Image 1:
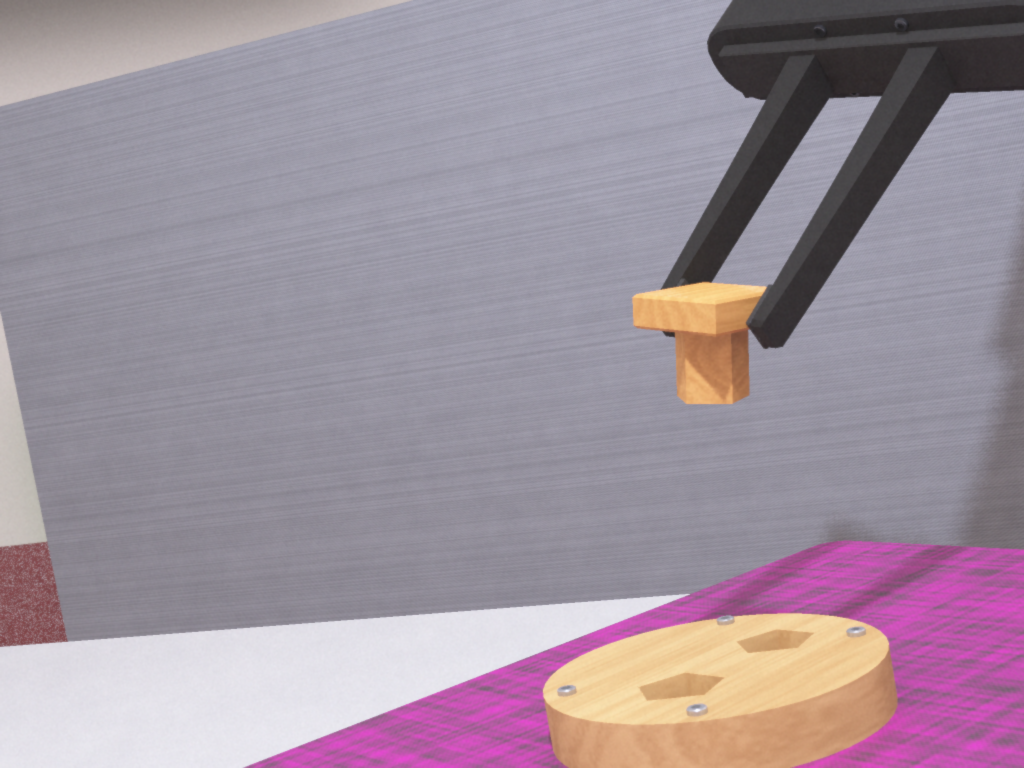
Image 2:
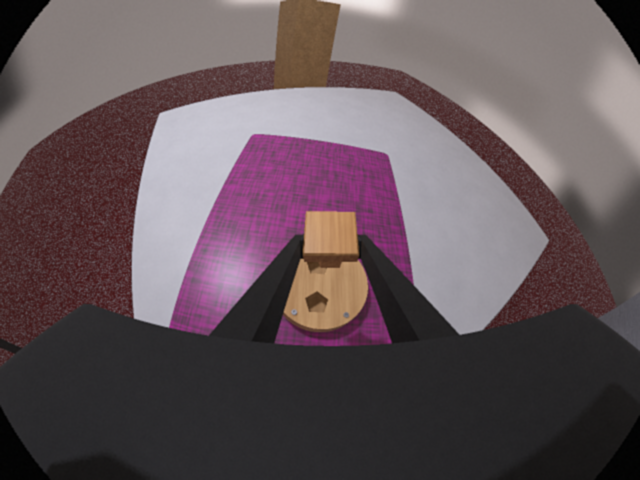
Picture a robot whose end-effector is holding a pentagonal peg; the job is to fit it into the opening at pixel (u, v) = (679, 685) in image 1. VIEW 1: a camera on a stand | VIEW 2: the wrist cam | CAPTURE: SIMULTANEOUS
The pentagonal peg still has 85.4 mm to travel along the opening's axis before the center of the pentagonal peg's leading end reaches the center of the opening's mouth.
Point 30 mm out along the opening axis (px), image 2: (321, 251)

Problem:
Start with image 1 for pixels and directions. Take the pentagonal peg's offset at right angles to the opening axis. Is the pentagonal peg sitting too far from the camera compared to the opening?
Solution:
Yes

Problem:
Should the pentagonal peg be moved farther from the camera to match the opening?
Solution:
No

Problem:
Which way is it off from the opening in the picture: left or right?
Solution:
Right

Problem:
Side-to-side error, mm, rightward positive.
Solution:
25.6 mm
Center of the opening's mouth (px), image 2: (317, 264)
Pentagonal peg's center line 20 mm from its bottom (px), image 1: (710, 337)
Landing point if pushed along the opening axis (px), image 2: (317, 293)
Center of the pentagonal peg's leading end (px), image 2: (330, 256)
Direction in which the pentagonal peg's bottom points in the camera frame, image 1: [0.05, 0.98, 0.18]

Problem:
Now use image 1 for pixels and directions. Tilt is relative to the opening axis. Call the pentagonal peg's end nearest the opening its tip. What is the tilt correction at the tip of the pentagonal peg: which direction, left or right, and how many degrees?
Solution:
Right, 8°
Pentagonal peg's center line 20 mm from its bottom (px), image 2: (330, 243)

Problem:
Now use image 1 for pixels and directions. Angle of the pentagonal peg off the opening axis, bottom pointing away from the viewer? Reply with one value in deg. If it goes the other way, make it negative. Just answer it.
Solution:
+5

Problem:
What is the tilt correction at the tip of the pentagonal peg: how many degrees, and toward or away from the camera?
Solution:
5° toward the camera
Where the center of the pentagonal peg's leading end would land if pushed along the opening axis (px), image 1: (754, 649)
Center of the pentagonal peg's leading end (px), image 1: (712, 397)
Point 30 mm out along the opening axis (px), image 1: (664, 593)
